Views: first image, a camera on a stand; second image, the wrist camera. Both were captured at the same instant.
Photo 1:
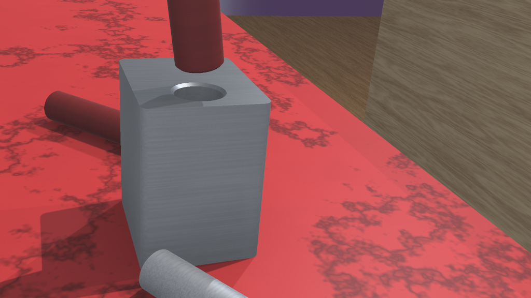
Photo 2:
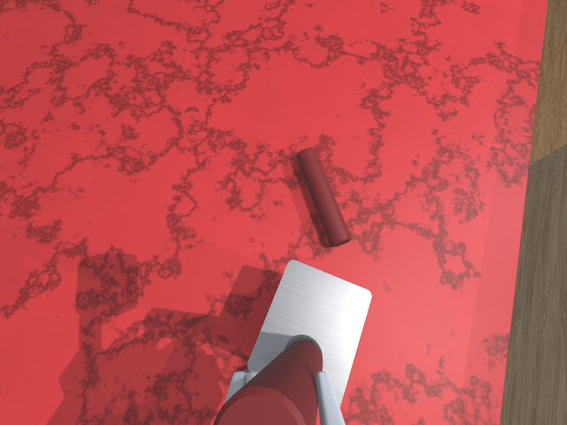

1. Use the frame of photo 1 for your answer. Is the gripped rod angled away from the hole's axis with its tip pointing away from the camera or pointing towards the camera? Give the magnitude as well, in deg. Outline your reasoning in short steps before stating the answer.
Tip at x=199, y=64
20 mm back along its center line: x=195, y=17
If it were straight, that would be at x=201, y=15
The difference has a component of 1.2 px towards the camera
At about 0.55 px/mm, that's 1.2 / 0.55 = 2.2 mm
Its tail end leans asin(2.2 / 20) = 6° that way, so its tip points away from the camera
So: away, 6°
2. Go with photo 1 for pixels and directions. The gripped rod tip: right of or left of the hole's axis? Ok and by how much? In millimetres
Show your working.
Tip at x=199, y=64, hole at x=198, y=91
Gap along the axis ≈ 11.7 mm
Pushed straight in, it lands at x=198, y=91
Its miss has a component of 0.0 px right
Scale that way ≈ 2.41 px/mm
Offset = 0.0 / 2.41 = 0.0 mm
So: 0.0 mm
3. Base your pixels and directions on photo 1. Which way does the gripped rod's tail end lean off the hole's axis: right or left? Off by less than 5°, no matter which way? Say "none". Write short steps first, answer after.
Tip at x=199, y=64
20 mm back along its center line: x=195, y=17
If it were straight, that would be at x=201, y=15
The difference has a component of 6.5 px left
At about 2.56 px/mm, that's 6.5 / 2.56 = 2.5 mm
Its tail end leans asin(2.5 / 20) = 7° that way, so its tip points right
So: left
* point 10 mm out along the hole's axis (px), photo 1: x=199, y=68
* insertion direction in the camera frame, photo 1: [-0.08, 0.91, 0.41]
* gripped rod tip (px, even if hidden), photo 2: x=303, y=360
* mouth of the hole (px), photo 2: x=301, y=357
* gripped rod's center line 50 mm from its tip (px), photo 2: x=290, y=386
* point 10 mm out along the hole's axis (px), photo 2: x=303, y=360
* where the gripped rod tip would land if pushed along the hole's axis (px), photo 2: x=301, y=357
